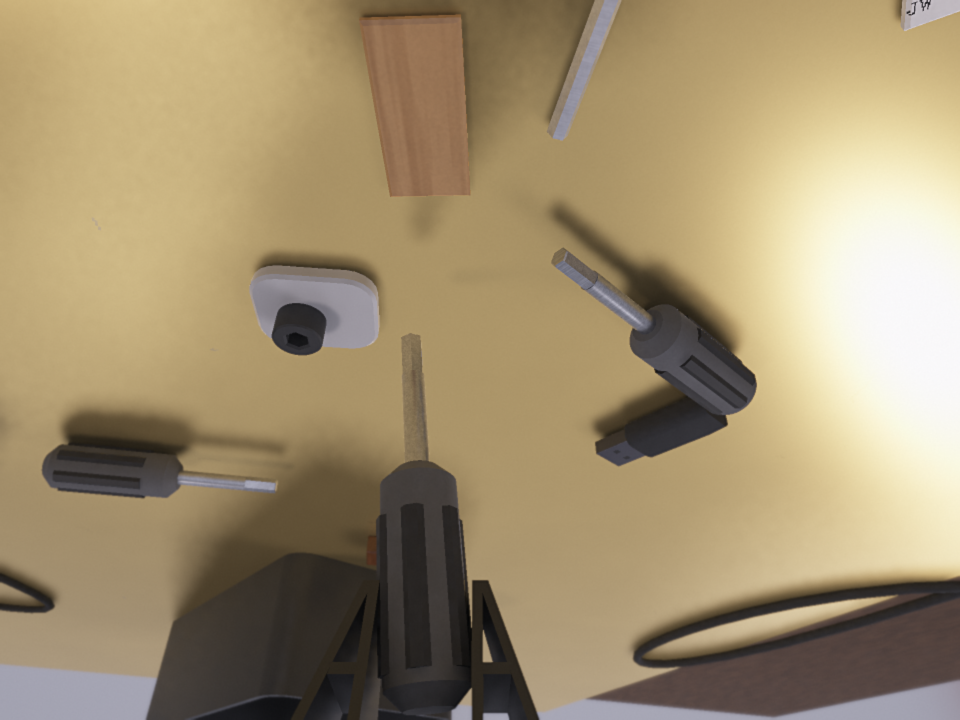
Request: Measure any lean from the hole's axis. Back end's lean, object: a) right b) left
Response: a

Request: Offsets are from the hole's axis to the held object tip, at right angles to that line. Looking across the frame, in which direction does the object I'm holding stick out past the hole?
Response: To the right.

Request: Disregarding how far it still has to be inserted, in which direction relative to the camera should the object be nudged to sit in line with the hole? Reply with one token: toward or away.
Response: away

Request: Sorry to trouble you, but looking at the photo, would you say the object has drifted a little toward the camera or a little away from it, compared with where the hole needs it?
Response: toward

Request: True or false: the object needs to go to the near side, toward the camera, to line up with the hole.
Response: False
